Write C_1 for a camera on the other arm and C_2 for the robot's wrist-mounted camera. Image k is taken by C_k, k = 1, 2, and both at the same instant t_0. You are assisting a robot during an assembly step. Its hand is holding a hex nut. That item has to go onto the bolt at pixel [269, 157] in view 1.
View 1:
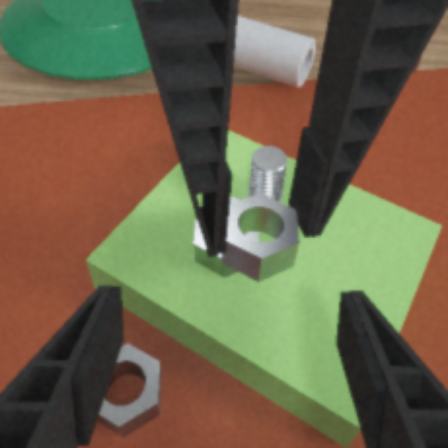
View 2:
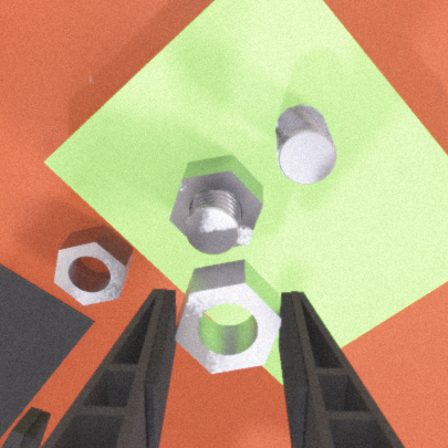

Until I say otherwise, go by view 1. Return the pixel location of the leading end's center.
[257, 248]
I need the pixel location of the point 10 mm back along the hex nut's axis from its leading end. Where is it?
[260, 224]
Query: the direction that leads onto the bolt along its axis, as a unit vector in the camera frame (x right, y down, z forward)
[-0.04, 0.69, 0.72]
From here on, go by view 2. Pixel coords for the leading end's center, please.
[228, 301]
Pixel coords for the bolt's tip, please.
[307, 158]
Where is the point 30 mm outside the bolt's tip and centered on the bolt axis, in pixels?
[324, 235]
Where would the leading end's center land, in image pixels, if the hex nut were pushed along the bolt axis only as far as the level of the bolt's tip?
[229, 295]
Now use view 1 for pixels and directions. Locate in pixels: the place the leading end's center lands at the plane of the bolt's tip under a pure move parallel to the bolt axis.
[256, 252]
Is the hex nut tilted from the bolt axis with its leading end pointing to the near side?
yes
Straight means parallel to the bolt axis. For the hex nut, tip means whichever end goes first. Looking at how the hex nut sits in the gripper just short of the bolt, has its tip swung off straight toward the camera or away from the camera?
Its tip has swung 5° toward the camera.
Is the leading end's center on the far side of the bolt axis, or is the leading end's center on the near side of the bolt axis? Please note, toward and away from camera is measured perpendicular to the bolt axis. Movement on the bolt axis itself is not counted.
near side
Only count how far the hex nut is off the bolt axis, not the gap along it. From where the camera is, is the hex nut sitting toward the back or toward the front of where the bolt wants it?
front
